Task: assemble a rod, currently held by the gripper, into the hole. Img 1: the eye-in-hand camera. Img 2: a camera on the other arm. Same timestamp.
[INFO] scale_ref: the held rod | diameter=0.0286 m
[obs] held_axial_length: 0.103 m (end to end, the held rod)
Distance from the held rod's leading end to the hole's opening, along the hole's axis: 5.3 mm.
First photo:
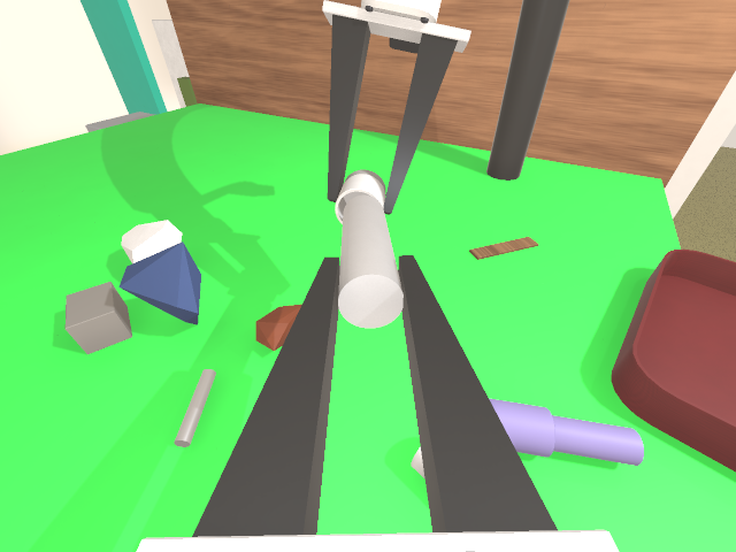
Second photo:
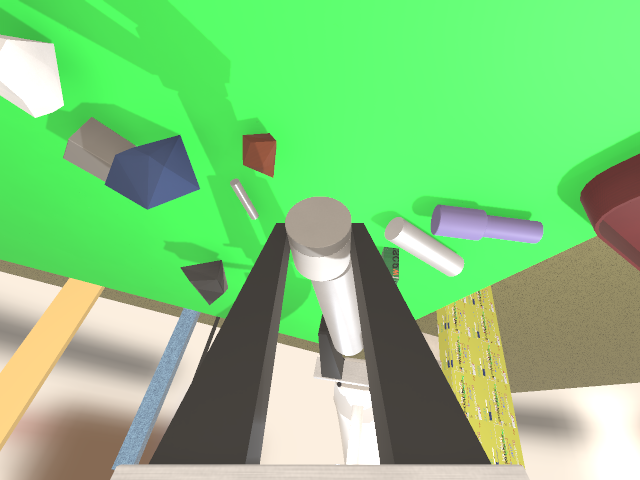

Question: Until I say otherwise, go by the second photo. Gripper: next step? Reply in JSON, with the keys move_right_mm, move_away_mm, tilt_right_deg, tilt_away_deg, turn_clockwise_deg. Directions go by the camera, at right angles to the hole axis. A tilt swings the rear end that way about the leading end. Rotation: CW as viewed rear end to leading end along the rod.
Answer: {"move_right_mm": -4.3, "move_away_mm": 1.1, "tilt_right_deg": -7, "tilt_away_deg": 9, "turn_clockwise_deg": 0}
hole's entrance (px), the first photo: [358, 211]
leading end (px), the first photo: [363, 215]
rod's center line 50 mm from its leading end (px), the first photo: [366, 247]
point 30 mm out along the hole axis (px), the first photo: [352, 233]
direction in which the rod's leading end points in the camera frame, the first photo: [-0.04, -0.52, 0.85]
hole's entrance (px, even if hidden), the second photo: [321, 256]
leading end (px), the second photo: [329, 262]
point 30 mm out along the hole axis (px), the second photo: [323, 280]
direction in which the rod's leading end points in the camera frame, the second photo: [-0.19, -0.70, -0.69]
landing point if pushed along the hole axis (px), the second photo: [328, 257]
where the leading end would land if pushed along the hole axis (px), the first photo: [364, 211]
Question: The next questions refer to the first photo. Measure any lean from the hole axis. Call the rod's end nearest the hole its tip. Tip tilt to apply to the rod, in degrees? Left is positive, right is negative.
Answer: -7°
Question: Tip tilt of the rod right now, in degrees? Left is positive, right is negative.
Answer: +7°
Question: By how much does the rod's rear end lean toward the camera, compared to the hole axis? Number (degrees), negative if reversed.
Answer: 10
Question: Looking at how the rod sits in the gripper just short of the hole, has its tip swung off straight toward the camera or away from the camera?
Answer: Its tip has swung 10° away from the camera.
